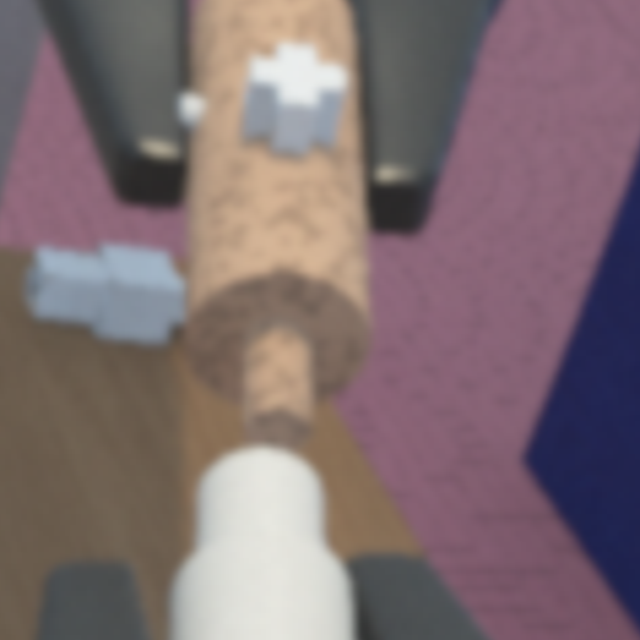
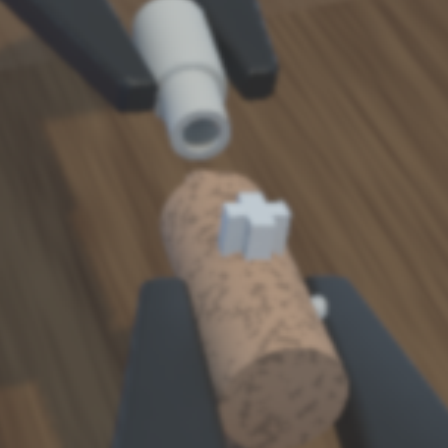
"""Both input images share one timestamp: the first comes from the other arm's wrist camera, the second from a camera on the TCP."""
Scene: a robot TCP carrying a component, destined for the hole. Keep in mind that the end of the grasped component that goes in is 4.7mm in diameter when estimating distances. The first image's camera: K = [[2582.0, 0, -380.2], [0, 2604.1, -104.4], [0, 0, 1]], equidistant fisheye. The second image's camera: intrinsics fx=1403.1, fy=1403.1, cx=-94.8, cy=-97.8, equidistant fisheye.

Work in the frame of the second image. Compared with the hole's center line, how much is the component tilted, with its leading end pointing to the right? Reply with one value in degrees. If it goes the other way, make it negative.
-3.3
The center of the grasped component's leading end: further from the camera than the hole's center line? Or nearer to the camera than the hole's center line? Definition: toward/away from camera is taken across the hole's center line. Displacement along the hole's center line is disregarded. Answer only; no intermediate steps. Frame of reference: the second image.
Further
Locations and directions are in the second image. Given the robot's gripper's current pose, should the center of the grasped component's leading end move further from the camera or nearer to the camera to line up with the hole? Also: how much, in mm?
1 mm nearer
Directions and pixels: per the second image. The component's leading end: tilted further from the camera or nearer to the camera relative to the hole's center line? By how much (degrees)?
7.7° further
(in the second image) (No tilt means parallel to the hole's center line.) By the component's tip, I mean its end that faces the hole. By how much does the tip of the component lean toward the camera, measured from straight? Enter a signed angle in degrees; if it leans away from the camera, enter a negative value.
-7.7°
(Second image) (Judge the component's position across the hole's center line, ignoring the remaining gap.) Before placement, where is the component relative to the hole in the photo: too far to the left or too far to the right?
It's too far to the left.
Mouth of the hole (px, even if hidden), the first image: x=259, y=499
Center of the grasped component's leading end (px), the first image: x=277, y=432
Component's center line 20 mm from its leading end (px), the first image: x=276, y=237
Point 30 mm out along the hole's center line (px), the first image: x=253, y=246
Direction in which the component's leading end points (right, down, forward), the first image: [-0.19, 0.55, -0.82]
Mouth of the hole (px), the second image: x=200, y=135
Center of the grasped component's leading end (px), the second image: x=199, y=185
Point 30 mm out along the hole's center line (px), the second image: x=244, y=284
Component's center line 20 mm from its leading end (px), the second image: x=233, y=268
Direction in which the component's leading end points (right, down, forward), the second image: [0.00, -0.30, 0.95]
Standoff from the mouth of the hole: 9 mm
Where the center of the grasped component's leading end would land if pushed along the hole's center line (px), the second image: x=188, y=143
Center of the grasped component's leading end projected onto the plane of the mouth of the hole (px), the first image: x=279, y=518
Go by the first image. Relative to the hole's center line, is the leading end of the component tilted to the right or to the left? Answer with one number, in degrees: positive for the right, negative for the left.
-1.3
